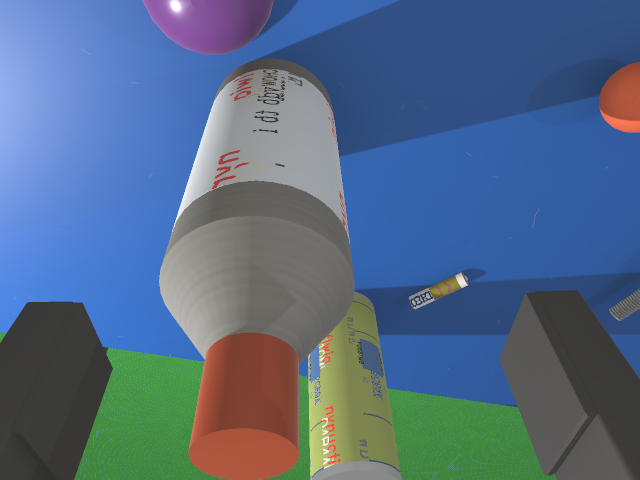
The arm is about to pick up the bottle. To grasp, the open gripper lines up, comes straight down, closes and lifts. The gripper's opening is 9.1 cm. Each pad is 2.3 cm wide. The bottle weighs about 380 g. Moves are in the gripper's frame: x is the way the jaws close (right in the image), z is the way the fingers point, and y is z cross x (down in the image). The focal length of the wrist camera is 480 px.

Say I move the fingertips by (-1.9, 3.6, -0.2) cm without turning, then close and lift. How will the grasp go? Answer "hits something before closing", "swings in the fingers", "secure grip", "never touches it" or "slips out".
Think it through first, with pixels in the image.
Open fingertips: (64, 431) and (410, 421)
Their height above the table: 18.5 cm
Way in: clear.
The fingers overlap it by 0.7 cm from their tips.
Width at the pads: 2.7 cm
Once gripped, the pads press on it head-on.
Weight: about 380 g
Center of mass: (266, 199), 0.2 cm horizontally from the middle of where it's gripped
The pads can hold that.
Answer: secure grip
